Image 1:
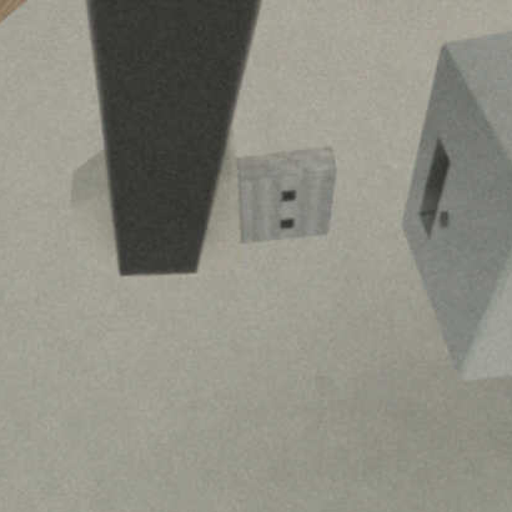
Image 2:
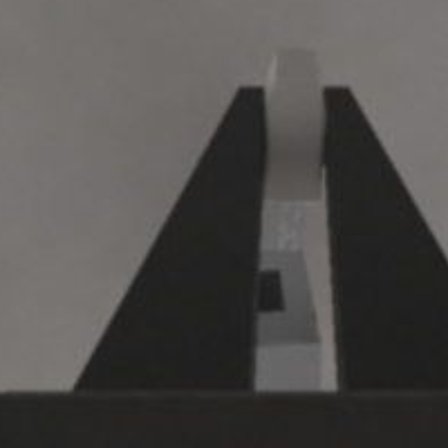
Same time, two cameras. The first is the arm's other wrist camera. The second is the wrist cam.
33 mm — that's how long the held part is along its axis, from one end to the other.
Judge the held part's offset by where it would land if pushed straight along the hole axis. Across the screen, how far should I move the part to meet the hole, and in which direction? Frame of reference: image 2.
3.9 mm to the left
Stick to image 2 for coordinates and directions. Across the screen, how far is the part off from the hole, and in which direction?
3.9 mm to the right
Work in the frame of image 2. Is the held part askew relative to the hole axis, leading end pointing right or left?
left
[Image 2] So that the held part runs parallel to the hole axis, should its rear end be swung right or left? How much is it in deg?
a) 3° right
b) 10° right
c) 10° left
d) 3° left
d
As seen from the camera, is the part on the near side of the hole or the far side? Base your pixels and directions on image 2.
far
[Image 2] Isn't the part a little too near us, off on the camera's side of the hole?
No
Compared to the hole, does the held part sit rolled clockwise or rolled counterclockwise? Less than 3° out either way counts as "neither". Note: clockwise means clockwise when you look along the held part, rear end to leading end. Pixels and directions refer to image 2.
clockwise
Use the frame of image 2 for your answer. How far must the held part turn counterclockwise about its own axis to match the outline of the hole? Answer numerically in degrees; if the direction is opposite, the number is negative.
6
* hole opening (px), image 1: (433, 190)
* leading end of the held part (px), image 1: (330, 192)
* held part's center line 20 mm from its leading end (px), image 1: (179, 209)
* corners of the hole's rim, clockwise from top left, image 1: (438, 135), (450, 161), (429, 240), (418, 214)
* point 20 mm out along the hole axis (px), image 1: (270, 214)
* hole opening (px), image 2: (269, 290)
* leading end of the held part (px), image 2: (289, 232)
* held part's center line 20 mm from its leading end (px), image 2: (293, 135)
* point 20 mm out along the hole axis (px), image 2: (266, 199)
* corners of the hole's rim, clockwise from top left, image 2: (254, 271), (279, 269), (285, 311), (258, 313)
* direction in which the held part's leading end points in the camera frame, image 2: [-0.04, 0.90, 0.44]
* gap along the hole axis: 11.7 mm
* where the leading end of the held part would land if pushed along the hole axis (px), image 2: (290, 284)
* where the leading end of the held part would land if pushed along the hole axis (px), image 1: (422, 178)
